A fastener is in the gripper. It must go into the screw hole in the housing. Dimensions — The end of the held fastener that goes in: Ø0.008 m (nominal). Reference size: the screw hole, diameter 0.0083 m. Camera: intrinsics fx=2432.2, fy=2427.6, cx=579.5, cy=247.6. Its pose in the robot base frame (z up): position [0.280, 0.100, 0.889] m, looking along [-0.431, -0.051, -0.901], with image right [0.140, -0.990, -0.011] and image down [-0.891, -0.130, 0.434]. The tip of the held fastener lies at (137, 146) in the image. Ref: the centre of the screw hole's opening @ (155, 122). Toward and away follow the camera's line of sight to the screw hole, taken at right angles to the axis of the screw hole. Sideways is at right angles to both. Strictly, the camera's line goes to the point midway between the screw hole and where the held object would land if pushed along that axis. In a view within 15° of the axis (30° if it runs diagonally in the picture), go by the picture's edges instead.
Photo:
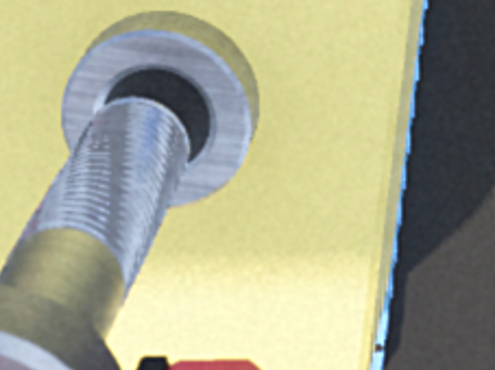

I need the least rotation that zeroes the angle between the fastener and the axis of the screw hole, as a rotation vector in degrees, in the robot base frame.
[0, 0, 0]
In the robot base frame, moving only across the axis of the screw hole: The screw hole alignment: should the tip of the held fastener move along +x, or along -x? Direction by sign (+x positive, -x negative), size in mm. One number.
-1
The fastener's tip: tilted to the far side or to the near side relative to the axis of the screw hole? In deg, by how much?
0 deg
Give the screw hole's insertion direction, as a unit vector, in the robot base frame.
[-0.08, 0.00, -1.00]
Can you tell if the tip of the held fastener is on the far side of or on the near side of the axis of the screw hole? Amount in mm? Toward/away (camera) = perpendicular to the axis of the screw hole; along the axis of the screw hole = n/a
near side, 1 mm
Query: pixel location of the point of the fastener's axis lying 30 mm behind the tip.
(56, 300)
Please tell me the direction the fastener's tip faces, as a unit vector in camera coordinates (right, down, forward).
[0.00, -0.36, 0.93]
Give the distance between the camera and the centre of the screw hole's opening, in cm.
18.9 cm
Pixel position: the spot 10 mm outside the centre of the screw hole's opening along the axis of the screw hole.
(132, 165)
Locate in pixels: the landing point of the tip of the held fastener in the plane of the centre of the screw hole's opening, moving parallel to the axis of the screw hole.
(154, 115)
